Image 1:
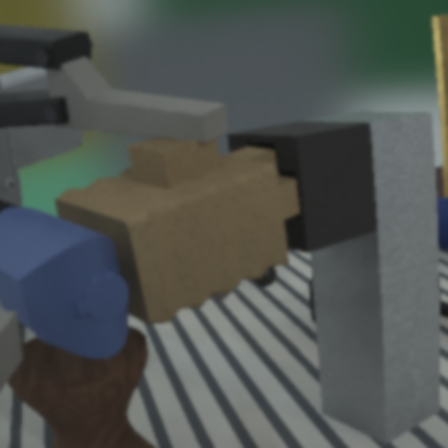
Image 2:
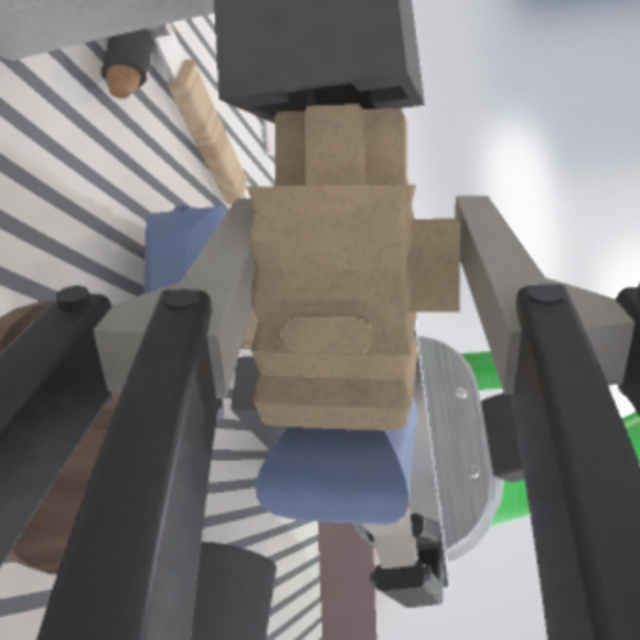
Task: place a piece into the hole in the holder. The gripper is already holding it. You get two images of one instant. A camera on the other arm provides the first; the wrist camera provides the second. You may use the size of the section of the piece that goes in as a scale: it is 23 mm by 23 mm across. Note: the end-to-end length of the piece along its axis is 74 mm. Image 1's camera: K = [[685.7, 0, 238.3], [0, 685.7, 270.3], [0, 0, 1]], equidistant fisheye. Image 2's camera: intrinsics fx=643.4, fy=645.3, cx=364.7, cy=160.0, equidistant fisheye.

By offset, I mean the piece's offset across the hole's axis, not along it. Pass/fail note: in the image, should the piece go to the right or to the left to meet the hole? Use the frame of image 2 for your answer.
To the left
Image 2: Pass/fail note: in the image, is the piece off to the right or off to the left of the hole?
Off to the right
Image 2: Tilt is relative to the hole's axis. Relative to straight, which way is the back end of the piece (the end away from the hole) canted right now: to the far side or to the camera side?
Far side
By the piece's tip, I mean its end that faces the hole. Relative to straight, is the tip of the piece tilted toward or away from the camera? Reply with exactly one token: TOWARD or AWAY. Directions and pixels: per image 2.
TOWARD
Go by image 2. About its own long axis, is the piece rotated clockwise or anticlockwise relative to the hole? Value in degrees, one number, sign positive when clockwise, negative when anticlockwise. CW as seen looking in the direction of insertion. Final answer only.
4
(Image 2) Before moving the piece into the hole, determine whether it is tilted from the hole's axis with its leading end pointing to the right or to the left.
Right
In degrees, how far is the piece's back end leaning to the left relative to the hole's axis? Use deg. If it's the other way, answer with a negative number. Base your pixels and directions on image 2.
5
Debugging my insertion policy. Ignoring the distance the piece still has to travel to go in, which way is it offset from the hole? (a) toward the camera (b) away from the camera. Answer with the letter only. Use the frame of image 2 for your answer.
b
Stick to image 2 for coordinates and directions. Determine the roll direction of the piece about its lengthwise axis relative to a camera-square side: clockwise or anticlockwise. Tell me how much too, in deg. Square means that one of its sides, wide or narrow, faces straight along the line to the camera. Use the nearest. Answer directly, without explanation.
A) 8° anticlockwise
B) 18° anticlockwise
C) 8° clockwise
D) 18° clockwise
A
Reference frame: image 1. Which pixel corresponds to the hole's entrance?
x=265, y=190
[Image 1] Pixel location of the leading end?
x=268, y=189
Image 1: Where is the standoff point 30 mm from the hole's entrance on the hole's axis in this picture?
x=169, y=214
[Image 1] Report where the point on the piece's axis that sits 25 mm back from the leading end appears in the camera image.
x=193, y=219
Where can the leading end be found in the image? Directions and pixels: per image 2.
x=342, y=112
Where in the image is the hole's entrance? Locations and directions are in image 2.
x=332, y=102
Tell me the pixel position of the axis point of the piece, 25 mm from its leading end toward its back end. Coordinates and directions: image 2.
x=344, y=251
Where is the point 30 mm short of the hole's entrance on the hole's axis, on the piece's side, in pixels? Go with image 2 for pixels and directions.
x=349, y=273
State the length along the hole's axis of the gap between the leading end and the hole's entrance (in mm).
1.4
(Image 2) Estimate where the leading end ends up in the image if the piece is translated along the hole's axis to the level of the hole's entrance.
x=341, y=105
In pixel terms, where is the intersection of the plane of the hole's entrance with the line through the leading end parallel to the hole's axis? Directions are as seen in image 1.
x=273, y=188
